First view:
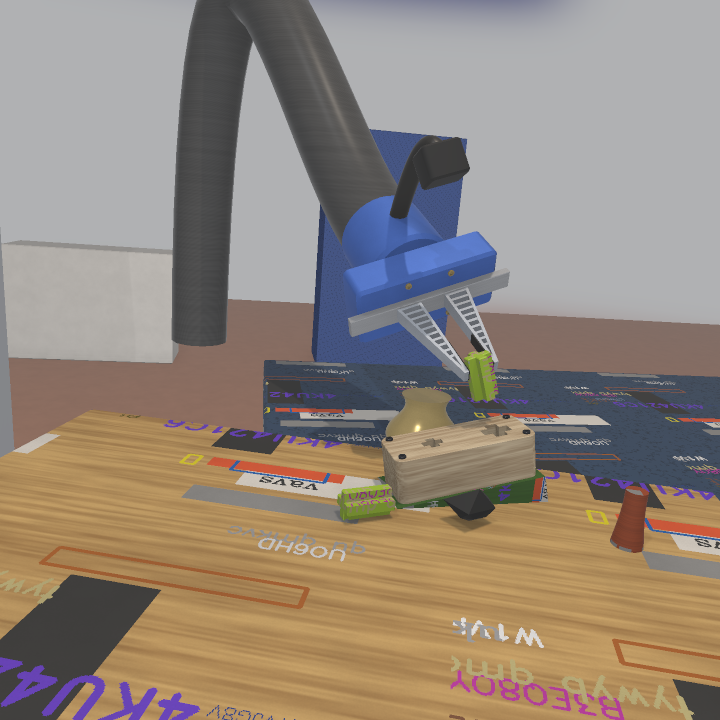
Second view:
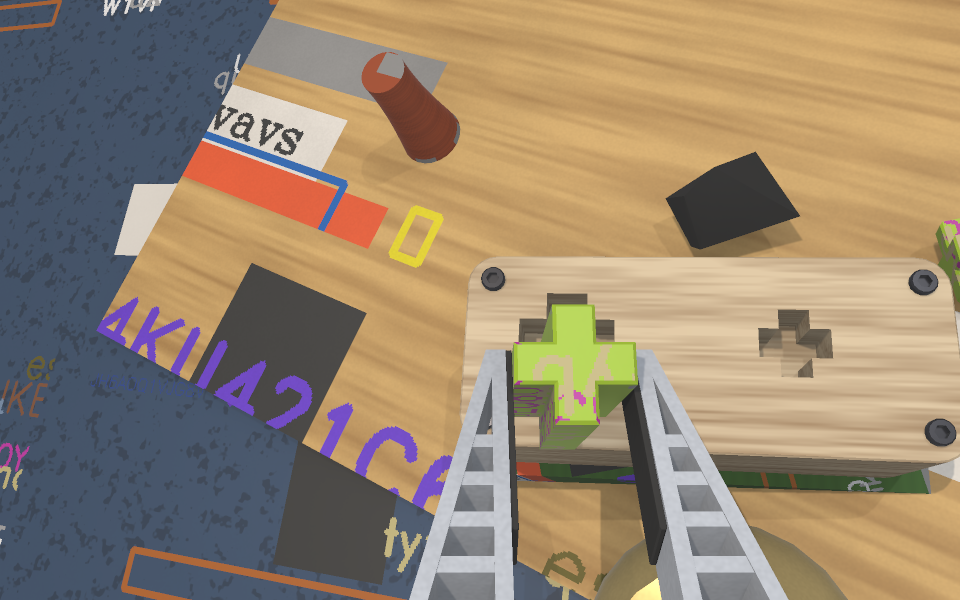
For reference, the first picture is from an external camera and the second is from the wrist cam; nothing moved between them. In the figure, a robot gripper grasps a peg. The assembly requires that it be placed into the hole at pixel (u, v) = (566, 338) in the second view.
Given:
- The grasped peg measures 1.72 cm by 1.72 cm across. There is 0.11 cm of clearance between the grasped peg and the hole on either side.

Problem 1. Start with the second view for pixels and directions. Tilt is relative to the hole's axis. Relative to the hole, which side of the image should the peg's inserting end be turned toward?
Right
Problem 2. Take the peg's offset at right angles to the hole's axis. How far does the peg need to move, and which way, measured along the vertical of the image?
16.0 mm toward the top
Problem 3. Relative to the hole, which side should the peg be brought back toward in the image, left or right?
Right
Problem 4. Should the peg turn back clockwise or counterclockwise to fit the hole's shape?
clockwise
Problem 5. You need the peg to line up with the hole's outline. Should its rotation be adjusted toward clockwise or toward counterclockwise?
It should be adjusted toward clockwise.
